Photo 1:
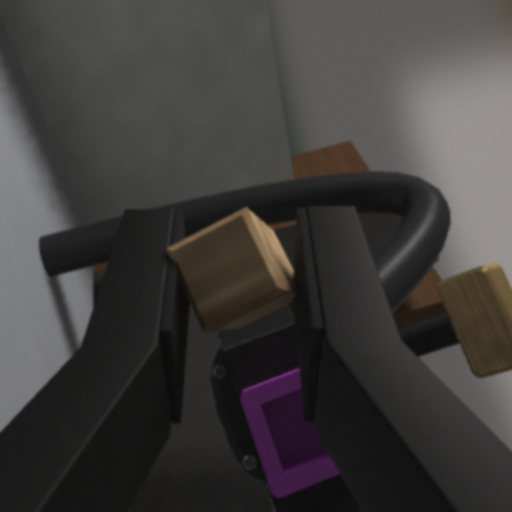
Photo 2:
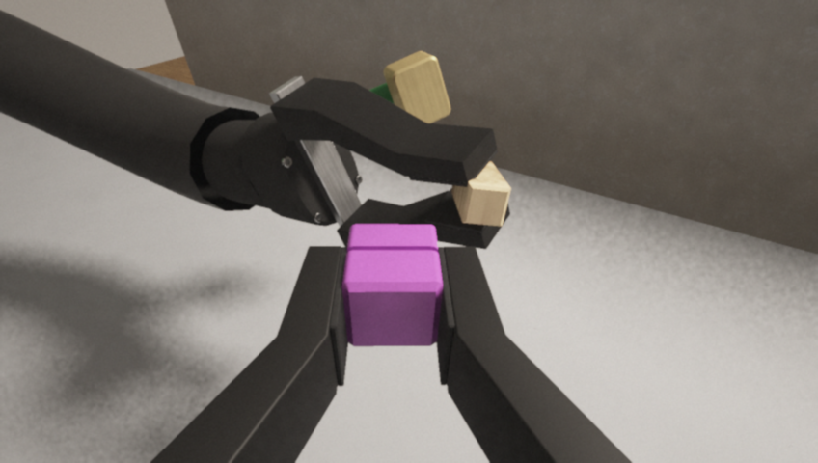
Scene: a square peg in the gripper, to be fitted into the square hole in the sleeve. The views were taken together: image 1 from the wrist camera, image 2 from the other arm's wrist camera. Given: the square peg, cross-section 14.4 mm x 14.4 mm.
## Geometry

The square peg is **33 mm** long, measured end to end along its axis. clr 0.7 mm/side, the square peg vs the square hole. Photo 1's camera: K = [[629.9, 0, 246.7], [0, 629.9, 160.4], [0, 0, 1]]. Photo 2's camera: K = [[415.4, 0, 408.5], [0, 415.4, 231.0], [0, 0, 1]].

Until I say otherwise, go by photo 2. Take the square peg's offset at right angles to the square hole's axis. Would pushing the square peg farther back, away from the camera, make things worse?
Yes

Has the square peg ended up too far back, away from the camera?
Yes

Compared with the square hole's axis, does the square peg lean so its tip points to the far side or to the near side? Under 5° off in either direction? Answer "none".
Near side

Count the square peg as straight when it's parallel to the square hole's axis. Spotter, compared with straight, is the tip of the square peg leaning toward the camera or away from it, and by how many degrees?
Toward the camera, 11°

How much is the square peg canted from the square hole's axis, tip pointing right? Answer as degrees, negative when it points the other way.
2

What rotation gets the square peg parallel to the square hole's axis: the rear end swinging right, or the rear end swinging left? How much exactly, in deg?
2° right

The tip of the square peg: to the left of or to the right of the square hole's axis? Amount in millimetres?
32.0 mm right

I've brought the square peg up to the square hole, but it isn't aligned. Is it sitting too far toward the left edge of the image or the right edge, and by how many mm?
The right edge, 32.0 mm

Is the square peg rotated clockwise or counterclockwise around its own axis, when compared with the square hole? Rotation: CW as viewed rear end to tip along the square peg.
Counterclockwise

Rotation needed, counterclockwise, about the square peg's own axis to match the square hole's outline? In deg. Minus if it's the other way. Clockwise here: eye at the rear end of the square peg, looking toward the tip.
-6

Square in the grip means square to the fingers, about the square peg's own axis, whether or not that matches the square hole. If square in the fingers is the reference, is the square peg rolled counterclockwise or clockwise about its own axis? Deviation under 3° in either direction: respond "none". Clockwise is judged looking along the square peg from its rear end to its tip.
Counterclockwise
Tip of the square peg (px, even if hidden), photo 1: [258, 278]
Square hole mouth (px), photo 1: [304, 426]
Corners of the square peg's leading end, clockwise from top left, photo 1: [218, 265], [271, 237], [298, 292], [244, 320]
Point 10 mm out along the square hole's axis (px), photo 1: [308, 431]
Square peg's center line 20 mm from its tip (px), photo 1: [239, 273]
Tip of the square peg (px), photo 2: [486, 206]
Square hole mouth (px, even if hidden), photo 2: [392, 256]
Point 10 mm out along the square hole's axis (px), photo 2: [392, 235]
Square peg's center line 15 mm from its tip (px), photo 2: [478, 191]
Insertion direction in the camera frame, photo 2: [0.03, 0.61, -0.79]
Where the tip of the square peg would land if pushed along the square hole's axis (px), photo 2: [502, 257]
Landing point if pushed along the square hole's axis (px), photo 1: [255, 291]

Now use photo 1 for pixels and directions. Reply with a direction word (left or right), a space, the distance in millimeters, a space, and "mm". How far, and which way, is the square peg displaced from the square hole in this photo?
left 11.1 mm

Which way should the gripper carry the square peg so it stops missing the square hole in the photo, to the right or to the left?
It should carry it to the right.

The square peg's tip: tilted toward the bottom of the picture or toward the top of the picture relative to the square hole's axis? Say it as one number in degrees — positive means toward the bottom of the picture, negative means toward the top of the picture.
-4

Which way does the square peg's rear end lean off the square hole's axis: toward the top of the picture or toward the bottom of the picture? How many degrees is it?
4° down
